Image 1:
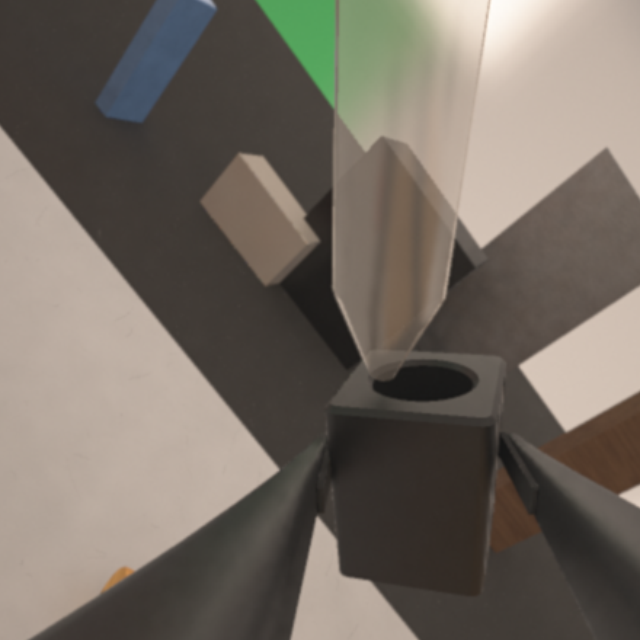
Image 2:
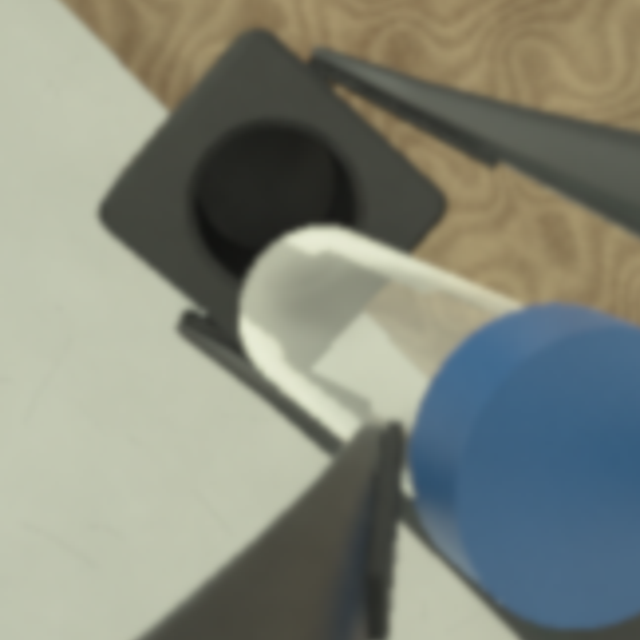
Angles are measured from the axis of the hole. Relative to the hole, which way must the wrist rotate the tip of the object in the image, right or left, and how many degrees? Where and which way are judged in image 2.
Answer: Right, 13.2 degrees
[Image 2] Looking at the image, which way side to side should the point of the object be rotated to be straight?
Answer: Right
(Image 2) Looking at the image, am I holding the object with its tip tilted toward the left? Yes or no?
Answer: Yes
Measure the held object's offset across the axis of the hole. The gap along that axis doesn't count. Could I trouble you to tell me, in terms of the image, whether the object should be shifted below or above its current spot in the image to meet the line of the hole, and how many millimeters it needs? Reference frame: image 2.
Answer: Above, 9 mm
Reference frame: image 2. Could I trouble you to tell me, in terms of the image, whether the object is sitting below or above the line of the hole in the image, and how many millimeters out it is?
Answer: Below, 9 mm
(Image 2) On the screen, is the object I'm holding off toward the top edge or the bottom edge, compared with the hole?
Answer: bottom
